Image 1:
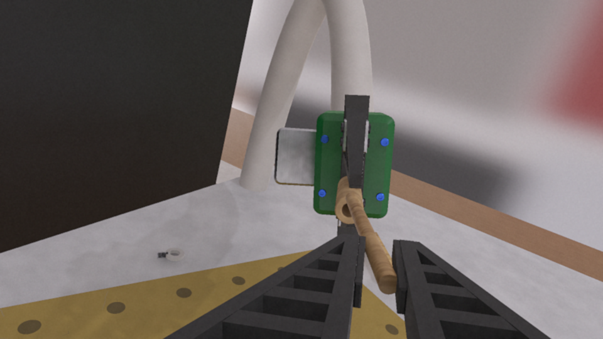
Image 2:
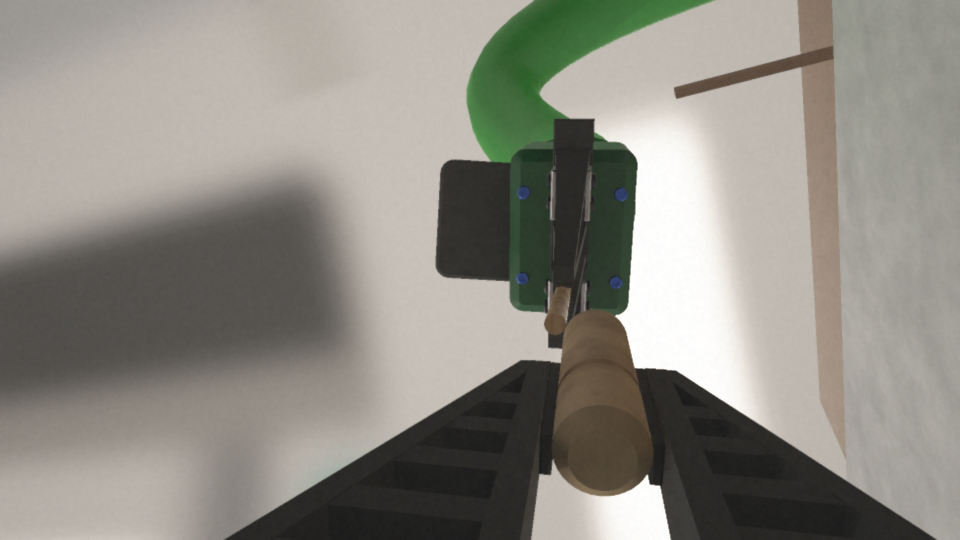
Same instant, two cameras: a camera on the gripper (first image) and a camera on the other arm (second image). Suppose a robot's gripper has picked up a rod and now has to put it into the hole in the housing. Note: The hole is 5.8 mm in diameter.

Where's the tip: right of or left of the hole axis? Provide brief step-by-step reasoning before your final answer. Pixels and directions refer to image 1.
Tip at (351, 197), hole at (349, 210)
Gap along the axis ≈ 8.3 mm
Pushed straight in, it lands at (351, 192)
Its miss has a component of 1.9 px right
Scale that way ≈ 2.66 px/mm
Offset = 1.9 / 2.66 = 0.7 mm
=> Right
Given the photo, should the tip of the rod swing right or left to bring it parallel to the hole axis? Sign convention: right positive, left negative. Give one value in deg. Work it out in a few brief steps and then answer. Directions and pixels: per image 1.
Tip at (351, 197)
50 mm back along its center line: (378, 259)
If it were straight, that would be at (352, 257)
The difference has a component of 25.9 px right
At about 4.57 px/mm, that's 25.9 / 4.57 = 5.7 mm
Its tail end leans asin(5.7 / 50) = 7° that way, so its tip points left
=> +7
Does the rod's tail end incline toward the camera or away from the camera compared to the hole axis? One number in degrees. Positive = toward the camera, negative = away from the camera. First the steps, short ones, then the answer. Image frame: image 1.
Tip at (351, 197)
50 mm back along its center line: (378, 259)
If it were straight, that would be at (352, 257)
The difference has a component of 1.9 px away from the camera
At about 4.21 px/mm, that's 1.9 / 4.21 = 0.5 mm
Its tail end leans asin(0.5 / 50) = 1° that way, so its tip points toward the camera
=> -1
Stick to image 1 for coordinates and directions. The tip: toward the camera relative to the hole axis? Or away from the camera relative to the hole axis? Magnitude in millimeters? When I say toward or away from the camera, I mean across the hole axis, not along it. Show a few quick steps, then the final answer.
Image 1: tip at (351, 197), hole at (349, 210)
Image 2: tip at (555, 324), hole at (595, 339)
Let g be the gap along the axis, d the offset away from image 1's camera, and s the offset to the right in image 1
s ≈ 0.7 mm
In image 1 it looks -4.5 mm out along the axis: 0.3 g + 0.95 d - 0.01 s = -4.5
In image 2 it looks 3.1 mm out along the axis: 0.32 g - 0.16 d - 0.93 s = 3.1
Solving: g = 8.1 mm, d = -7.3 mm
=> Toward, 7.3 mm
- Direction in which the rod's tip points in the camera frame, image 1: [0.01, -0.20, 0.98]
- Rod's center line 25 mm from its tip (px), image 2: (559, 304)
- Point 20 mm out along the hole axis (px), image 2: (593, 308)
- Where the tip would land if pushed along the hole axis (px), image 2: (552, 338)
